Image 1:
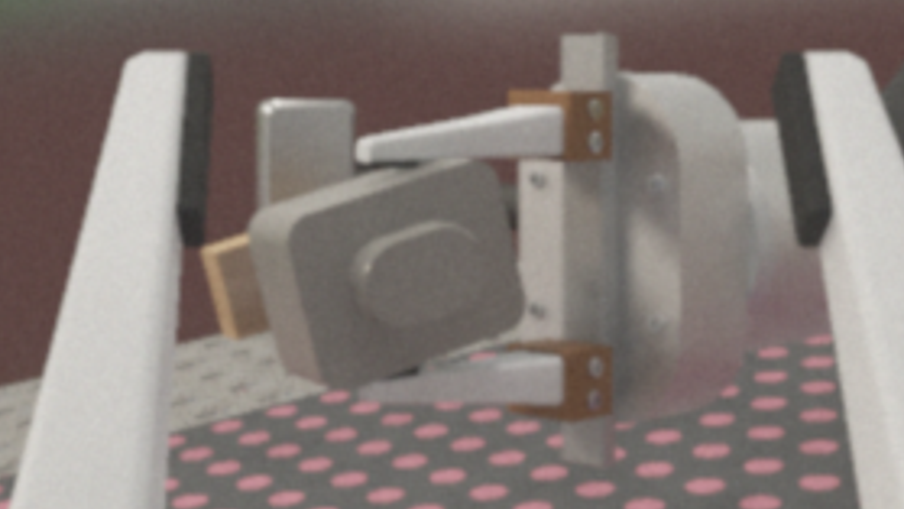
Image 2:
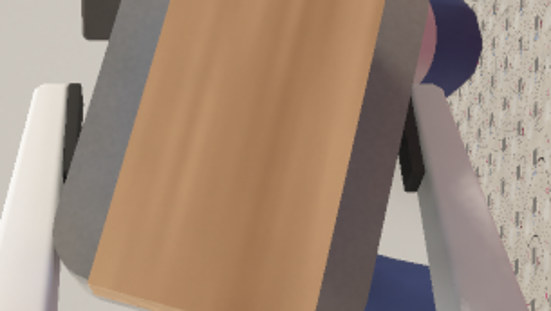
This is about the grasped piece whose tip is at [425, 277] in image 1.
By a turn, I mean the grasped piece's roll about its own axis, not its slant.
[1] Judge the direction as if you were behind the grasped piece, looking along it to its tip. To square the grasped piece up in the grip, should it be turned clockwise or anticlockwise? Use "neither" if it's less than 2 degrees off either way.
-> Anticlockwise
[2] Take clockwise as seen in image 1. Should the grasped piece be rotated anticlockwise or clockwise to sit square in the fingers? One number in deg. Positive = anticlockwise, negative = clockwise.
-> -15
